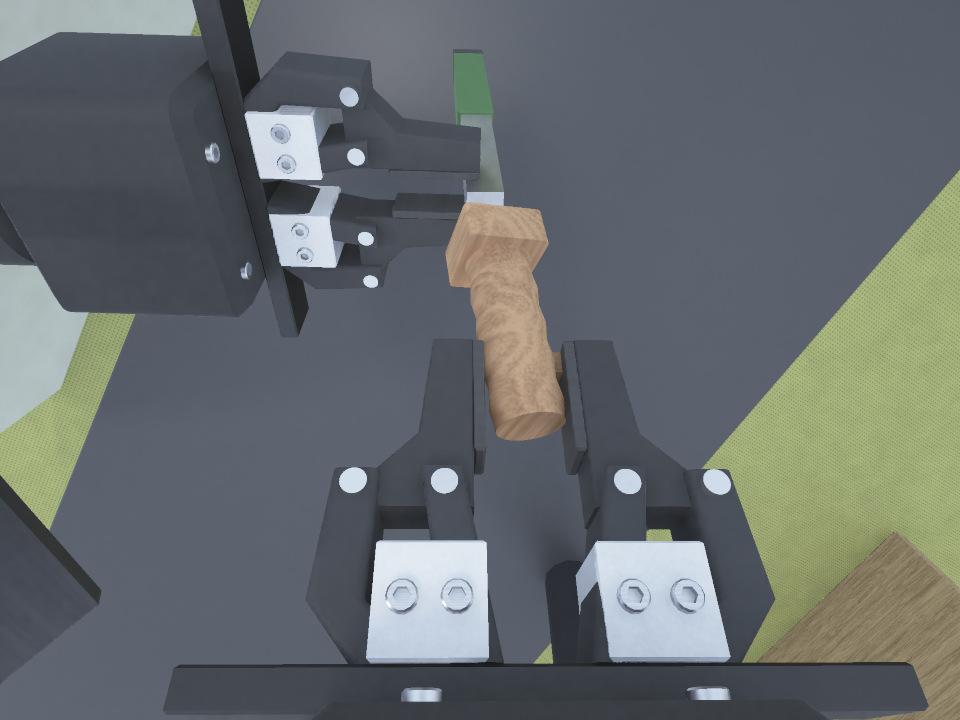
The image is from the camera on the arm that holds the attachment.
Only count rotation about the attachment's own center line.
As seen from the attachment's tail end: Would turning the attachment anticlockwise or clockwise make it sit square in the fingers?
anticlockwise
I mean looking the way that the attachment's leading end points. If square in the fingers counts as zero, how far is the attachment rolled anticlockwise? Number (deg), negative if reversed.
-15
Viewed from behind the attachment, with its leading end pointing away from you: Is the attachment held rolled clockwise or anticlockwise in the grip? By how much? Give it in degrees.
clockwise, 15 deg
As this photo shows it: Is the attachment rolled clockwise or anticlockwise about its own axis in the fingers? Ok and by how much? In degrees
clockwise, 15 deg
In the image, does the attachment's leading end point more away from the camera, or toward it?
away
